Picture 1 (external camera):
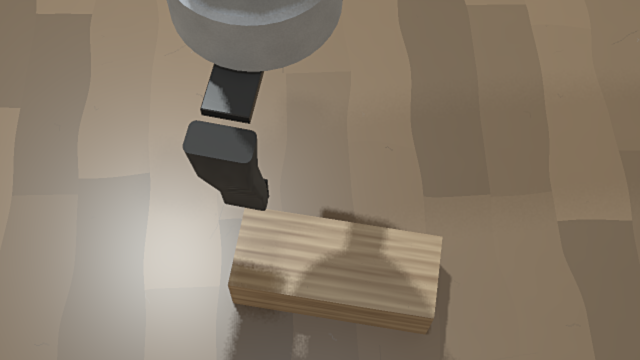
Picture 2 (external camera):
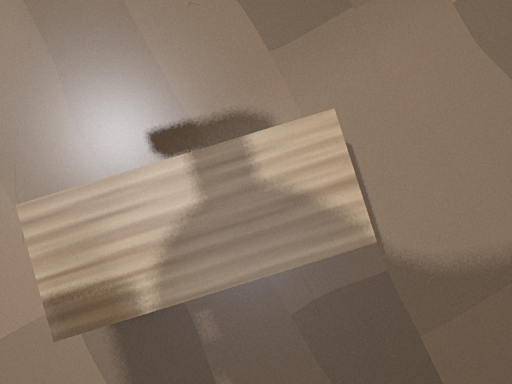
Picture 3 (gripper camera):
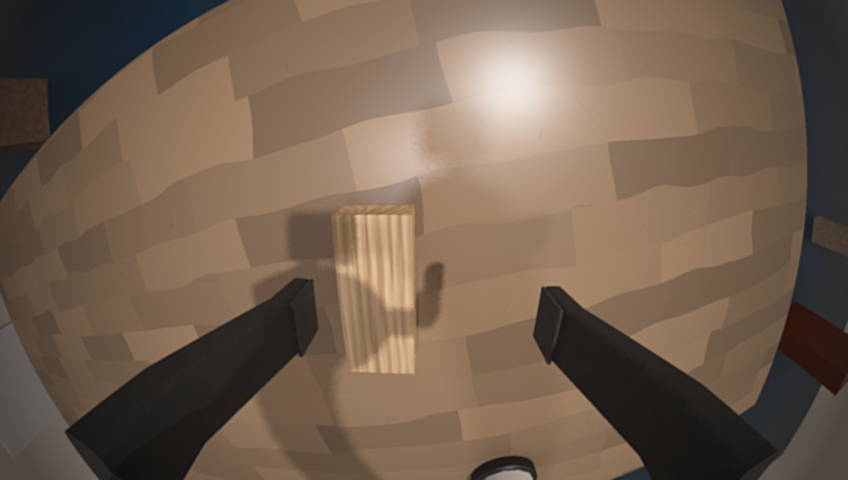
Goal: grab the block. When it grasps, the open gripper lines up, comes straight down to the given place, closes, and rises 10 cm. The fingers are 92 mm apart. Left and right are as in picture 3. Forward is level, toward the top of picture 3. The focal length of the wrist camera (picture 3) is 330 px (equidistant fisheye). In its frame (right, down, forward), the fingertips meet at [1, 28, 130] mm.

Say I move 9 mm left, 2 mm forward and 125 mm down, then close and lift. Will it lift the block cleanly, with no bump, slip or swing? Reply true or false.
false

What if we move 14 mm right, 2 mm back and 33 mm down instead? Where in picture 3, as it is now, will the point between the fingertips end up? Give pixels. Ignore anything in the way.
[454, 283]

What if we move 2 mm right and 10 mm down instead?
[430, 300]

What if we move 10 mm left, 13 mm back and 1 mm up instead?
[401, 338]

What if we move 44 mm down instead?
[427, 271]

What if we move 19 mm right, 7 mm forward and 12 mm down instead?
[471, 283]

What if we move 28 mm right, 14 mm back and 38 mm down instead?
[479, 299]

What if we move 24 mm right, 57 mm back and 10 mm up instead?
[477, 424]
